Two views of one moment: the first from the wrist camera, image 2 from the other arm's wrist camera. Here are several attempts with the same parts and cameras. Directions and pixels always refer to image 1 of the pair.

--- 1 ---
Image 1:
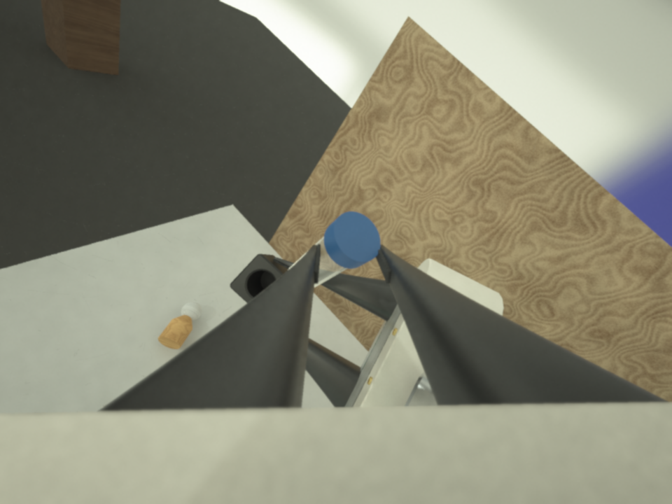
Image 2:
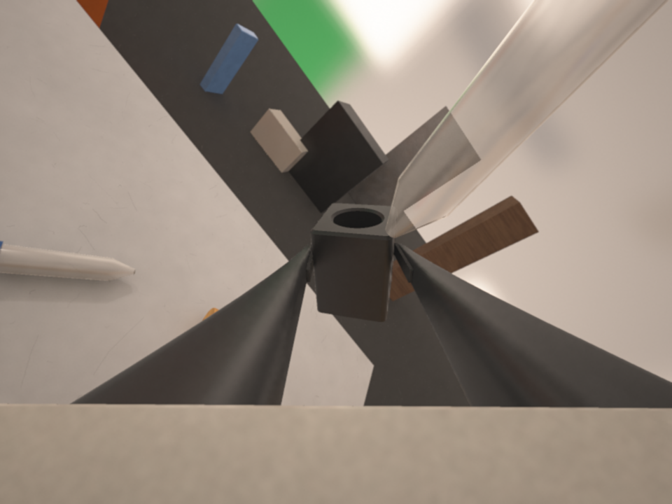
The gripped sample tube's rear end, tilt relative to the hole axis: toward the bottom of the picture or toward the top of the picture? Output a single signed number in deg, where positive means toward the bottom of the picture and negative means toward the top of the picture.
-18

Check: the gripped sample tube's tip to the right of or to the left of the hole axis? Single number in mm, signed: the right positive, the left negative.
21.5

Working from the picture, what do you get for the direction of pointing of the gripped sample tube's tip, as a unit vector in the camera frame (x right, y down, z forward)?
[-0.46, 0.34, 0.82]

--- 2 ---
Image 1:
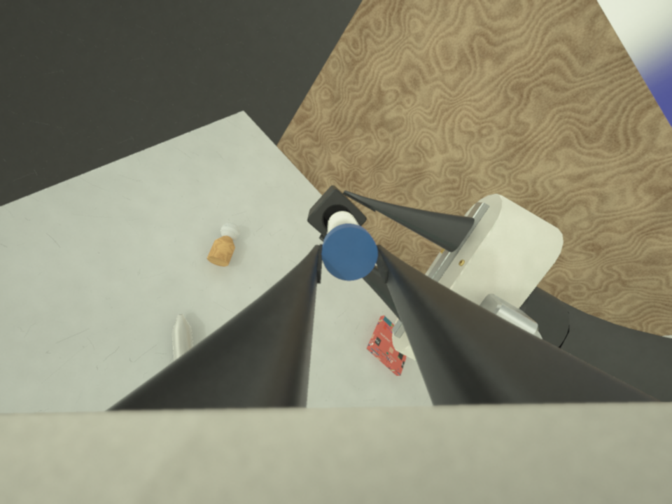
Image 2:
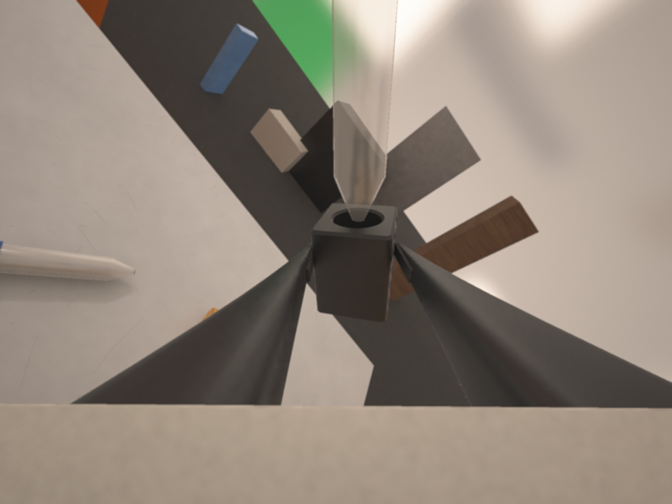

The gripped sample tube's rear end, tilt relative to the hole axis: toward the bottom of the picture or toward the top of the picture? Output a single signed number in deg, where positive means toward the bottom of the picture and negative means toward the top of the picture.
-3

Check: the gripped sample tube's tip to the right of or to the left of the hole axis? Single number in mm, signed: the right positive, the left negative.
2.8

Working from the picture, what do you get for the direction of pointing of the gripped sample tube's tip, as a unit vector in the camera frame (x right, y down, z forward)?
[-0.02, -0.27, 0.96]

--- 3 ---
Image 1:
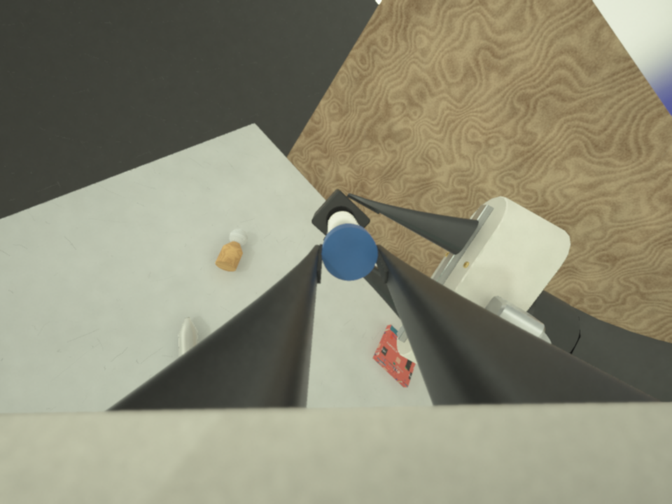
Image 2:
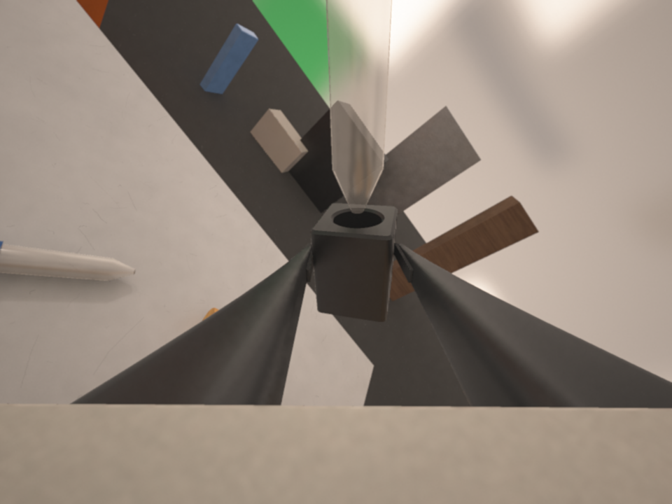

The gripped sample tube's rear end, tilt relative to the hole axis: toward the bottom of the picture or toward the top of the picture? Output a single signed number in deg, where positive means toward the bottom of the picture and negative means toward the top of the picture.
0

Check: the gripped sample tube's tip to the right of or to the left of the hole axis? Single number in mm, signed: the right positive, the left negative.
0.0

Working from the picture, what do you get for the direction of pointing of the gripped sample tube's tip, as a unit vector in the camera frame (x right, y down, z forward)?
[-0.02, -0.27, 0.96]

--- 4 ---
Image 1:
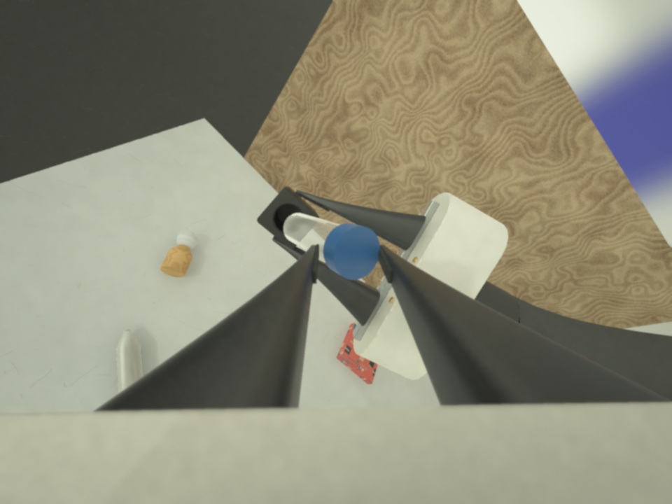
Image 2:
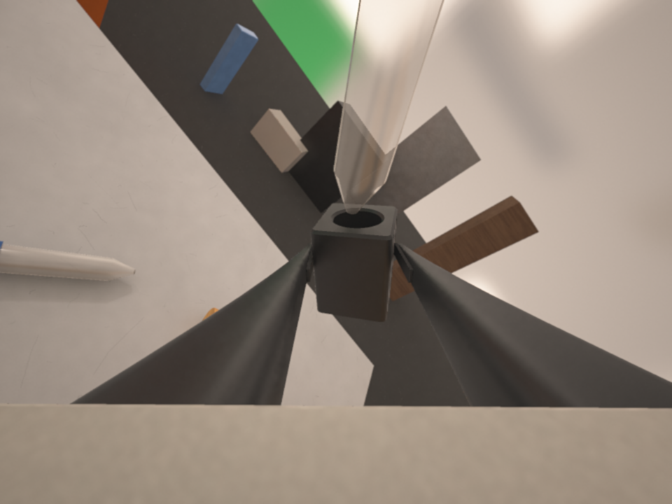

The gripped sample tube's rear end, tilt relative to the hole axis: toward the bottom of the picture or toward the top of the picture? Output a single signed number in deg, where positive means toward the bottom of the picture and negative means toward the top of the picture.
0

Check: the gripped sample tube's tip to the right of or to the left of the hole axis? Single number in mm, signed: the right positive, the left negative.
0.0

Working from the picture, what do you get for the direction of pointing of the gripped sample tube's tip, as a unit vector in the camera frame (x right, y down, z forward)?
[-0.49, -0.23, 0.84]
